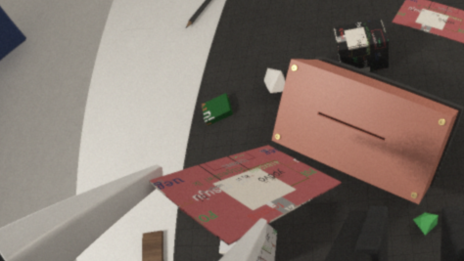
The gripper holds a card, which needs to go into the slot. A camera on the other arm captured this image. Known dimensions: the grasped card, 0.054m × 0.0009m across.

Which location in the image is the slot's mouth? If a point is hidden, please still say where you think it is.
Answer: [350, 125]
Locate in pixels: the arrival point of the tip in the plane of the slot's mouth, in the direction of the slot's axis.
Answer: [345, 142]
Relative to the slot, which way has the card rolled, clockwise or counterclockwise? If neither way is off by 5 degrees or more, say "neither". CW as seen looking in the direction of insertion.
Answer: neither
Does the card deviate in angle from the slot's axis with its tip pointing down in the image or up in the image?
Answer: Down
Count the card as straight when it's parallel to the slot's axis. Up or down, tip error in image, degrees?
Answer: Down 3°
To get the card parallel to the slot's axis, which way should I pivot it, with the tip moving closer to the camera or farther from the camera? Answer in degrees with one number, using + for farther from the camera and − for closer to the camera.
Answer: 4
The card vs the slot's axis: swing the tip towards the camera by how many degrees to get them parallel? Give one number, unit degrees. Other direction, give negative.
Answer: -4
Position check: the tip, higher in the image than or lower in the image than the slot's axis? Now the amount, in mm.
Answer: 9.5 mm lower
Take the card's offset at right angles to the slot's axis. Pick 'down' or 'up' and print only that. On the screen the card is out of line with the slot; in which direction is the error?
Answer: down
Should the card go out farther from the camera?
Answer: No
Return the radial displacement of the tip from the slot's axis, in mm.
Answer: 13.0
